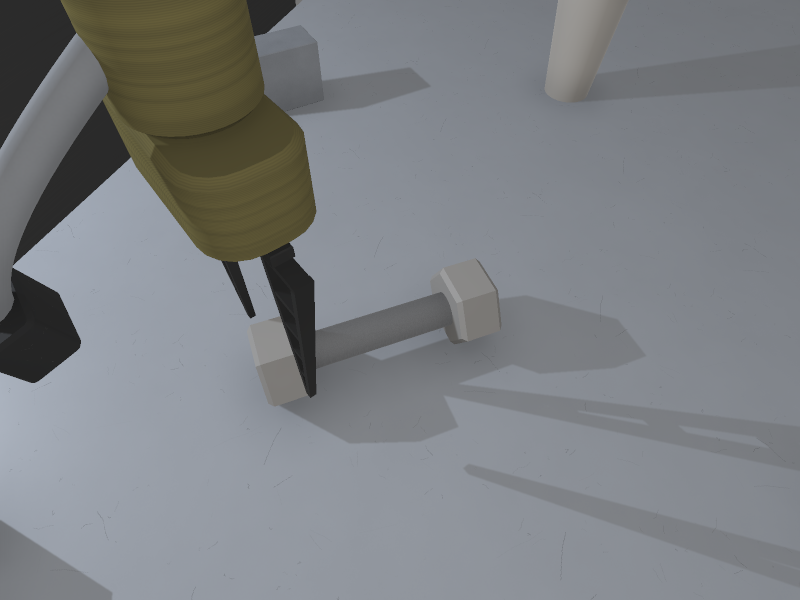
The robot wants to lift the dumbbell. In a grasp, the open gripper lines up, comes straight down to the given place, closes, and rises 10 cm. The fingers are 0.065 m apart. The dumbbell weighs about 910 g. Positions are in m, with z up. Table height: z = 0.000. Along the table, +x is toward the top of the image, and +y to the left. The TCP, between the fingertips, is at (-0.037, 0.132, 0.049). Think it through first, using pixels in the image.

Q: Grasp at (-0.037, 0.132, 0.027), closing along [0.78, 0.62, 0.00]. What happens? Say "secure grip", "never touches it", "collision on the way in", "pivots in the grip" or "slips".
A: Open fingertips: (260, 336) and (314, 407)
Their height above the table: 0.027 m
Way in: a finger hits the dumbbell at (253, 327).
Answer: collision on the way in
